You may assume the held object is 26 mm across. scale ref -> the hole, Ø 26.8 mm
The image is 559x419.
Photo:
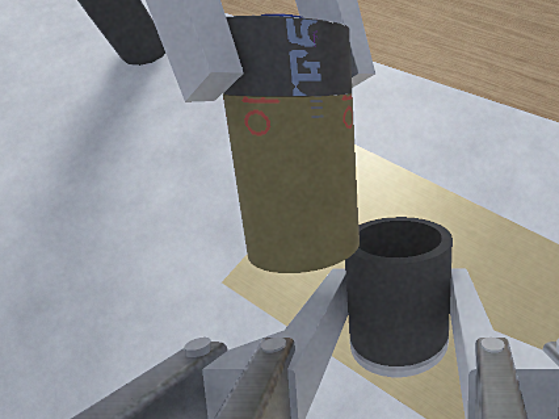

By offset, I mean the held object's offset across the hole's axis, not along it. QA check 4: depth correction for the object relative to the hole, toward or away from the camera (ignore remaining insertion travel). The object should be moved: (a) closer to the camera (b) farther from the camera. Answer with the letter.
b
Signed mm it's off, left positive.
25.0 mm
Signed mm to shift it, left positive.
-25.0 mm
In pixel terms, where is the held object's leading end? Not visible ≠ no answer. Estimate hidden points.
(305, 247)
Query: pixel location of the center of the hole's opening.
(398, 237)
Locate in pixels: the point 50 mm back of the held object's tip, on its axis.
(284, 23)
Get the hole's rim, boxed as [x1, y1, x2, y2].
[354, 220, 441, 257]
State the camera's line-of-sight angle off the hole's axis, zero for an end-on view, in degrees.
65 deg
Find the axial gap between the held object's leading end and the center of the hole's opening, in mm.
7.4 mm
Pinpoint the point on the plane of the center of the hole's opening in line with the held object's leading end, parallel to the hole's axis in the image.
(308, 273)
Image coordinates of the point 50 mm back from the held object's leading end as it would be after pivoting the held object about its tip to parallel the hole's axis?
(284, 23)
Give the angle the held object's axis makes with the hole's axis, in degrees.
0 deg
